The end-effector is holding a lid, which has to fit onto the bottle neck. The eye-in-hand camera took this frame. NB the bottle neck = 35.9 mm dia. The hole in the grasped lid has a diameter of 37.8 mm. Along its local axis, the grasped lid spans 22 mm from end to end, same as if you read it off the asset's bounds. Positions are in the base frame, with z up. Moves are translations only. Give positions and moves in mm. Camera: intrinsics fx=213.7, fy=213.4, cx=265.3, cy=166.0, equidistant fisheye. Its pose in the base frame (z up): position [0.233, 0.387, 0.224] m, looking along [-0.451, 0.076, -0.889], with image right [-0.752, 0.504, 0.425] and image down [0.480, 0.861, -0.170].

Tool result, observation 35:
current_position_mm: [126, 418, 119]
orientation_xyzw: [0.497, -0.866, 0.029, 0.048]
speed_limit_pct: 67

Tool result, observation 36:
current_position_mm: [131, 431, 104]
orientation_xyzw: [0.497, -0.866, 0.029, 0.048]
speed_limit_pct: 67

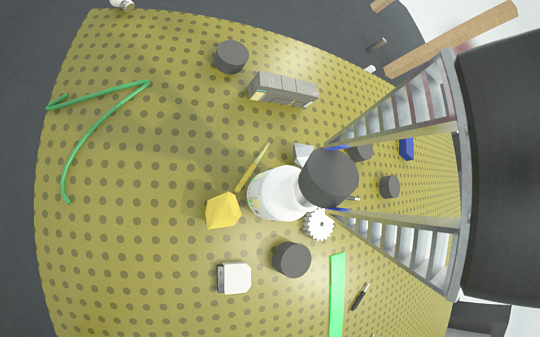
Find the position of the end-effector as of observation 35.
[126, 418, 119]
